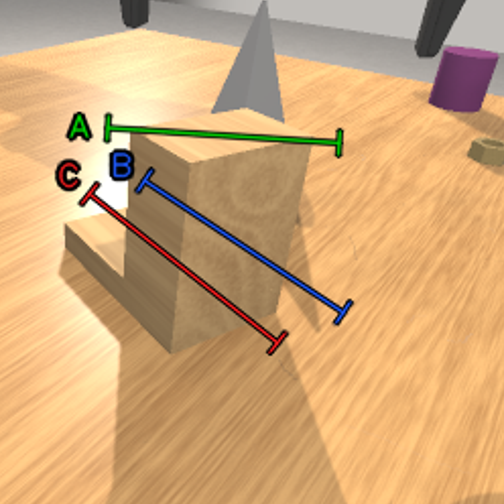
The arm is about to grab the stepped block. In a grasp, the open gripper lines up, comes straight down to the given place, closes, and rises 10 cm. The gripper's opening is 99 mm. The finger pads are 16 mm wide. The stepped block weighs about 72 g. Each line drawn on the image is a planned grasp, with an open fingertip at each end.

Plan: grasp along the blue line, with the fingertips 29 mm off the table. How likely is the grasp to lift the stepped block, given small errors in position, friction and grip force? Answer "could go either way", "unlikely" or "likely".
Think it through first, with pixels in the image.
Open fingertips: (144, 180) and (343, 312)
Way in: clear.
The fingers overlap it by 37 mm from their tips.
Width at the pads: 29 mm
Once gripped, the pads press on it head-on.
Weight: about 72 g
Center of mass: (192, 232), 12 mm horizontally from the middle of where it's gripped
The pads can hold that.
Answer: likely
